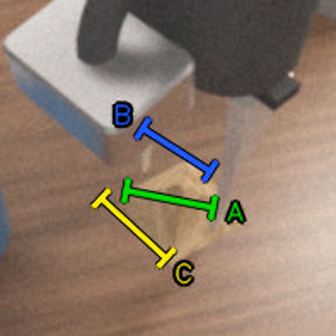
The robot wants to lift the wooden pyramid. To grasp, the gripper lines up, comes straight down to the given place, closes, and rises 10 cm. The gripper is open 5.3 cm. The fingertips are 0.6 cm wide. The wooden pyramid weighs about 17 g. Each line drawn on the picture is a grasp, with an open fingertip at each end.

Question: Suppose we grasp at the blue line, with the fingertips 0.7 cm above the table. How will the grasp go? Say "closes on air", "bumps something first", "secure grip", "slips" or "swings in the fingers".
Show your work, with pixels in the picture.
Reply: Open fingertips: [142, 128] and [210, 171]
Way in: clear.
Between the pads: nothing. They close 0.1 cm short of it.
Answer: closes on air
